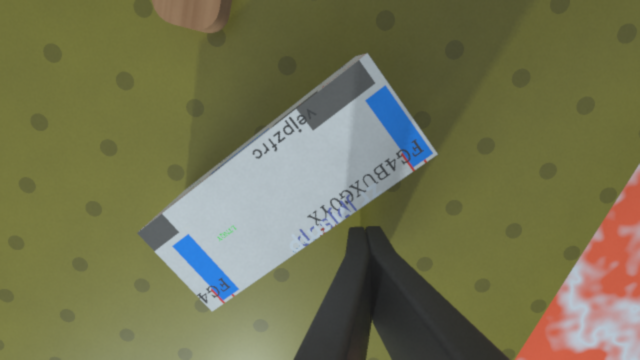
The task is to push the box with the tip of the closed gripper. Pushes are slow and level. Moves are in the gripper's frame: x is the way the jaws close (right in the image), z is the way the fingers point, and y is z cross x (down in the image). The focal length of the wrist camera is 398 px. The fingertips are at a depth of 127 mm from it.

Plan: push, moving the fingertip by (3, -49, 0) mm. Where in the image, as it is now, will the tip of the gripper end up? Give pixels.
(371, 104)

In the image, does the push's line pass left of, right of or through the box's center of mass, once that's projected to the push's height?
Right of it

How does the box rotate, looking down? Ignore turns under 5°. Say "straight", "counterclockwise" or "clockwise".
counterclockwise
